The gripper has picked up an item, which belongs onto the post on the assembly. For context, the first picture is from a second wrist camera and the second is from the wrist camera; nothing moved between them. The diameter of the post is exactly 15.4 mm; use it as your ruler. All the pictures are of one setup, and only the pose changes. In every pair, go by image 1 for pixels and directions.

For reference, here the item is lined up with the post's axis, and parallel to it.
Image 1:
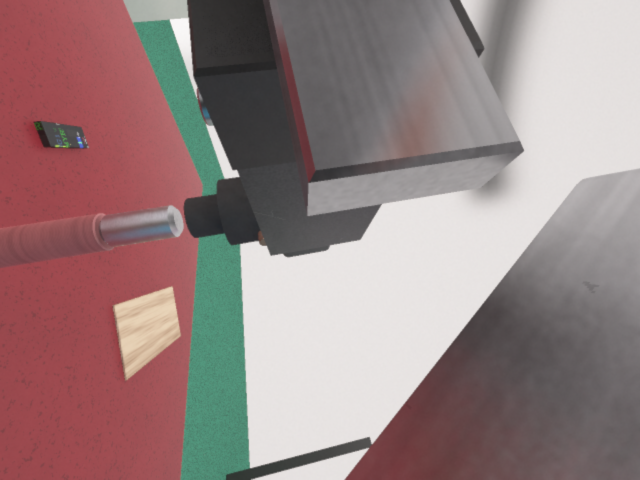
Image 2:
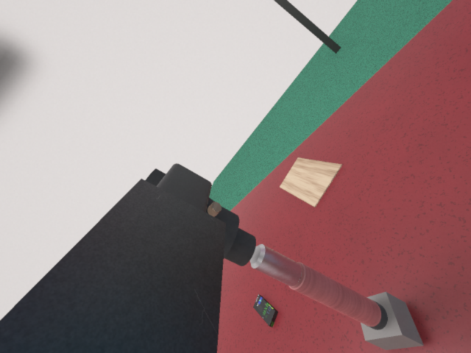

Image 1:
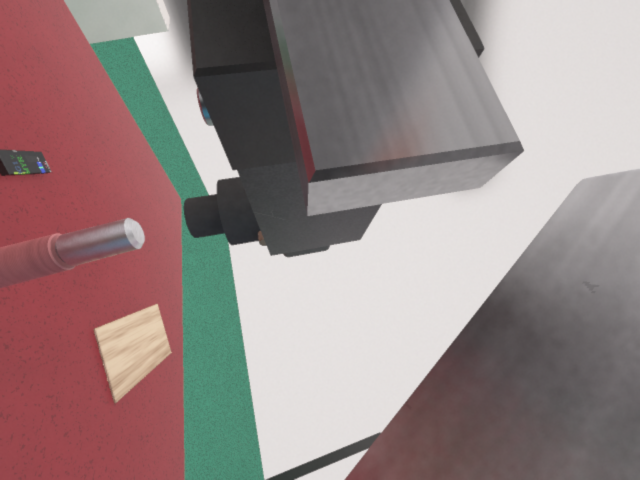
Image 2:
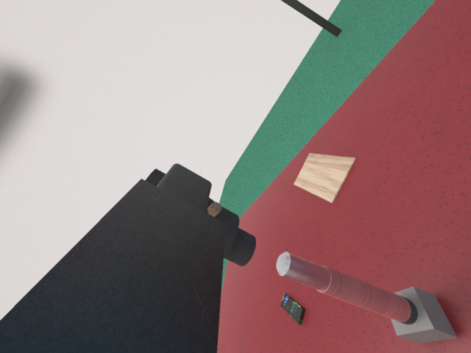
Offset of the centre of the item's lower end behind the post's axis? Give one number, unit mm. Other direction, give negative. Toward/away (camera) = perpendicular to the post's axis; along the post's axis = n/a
-3.3

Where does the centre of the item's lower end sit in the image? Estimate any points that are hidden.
(191, 218)

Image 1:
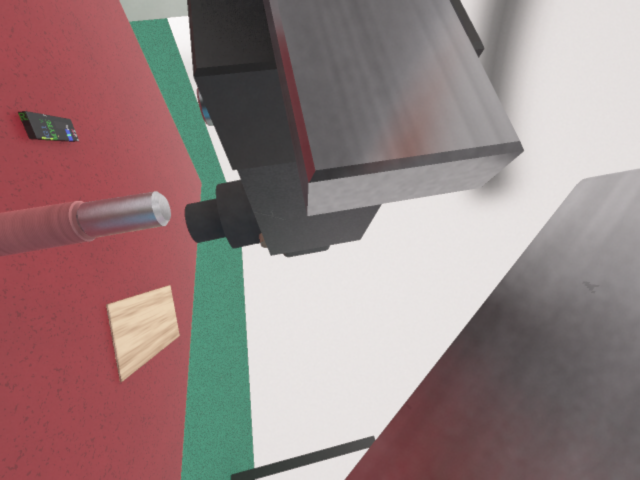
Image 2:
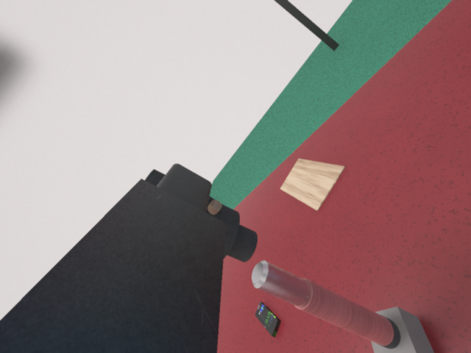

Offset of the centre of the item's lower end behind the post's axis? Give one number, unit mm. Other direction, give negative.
+11.3

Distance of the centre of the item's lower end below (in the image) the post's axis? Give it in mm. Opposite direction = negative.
+9.2

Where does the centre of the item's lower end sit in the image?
(192, 223)

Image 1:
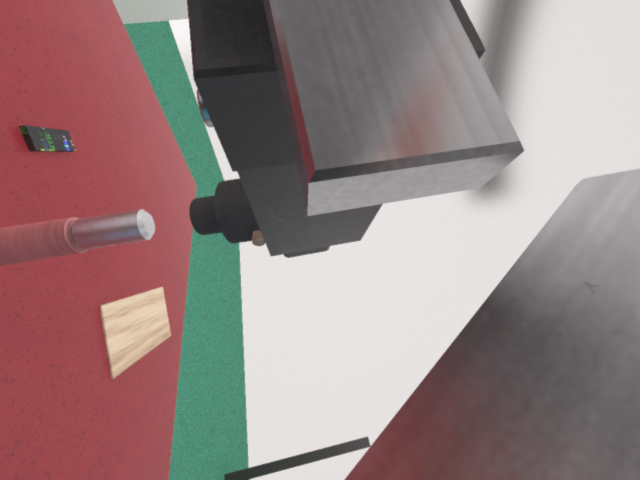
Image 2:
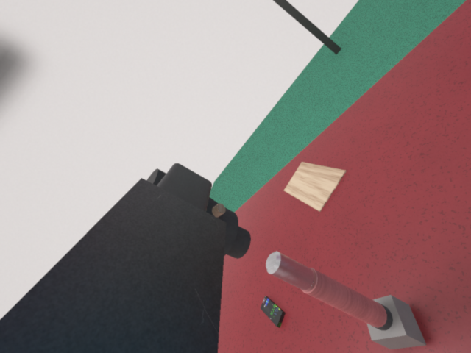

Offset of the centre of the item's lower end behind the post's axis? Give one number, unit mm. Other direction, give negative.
+4.2

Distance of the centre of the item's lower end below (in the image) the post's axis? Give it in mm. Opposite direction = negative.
+0.4

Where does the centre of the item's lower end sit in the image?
(199, 216)

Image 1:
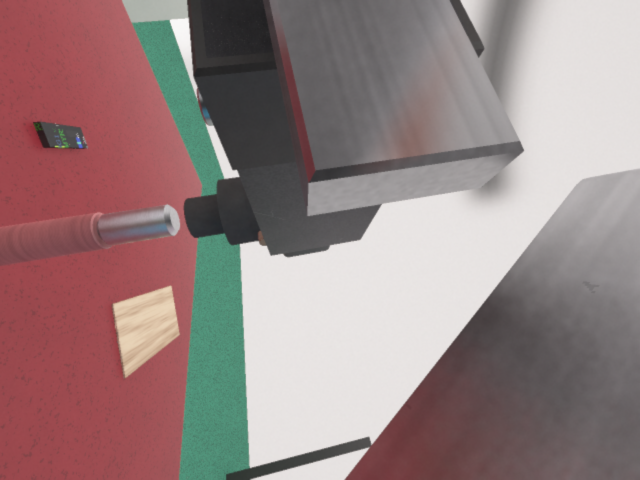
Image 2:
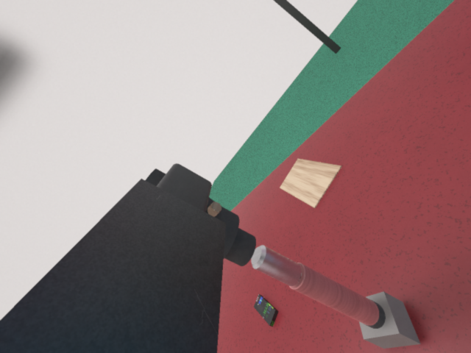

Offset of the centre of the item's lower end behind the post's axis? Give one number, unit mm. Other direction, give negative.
-3.2

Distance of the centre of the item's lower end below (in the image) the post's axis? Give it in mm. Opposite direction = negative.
+0.7

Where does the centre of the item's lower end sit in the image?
(191, 218)
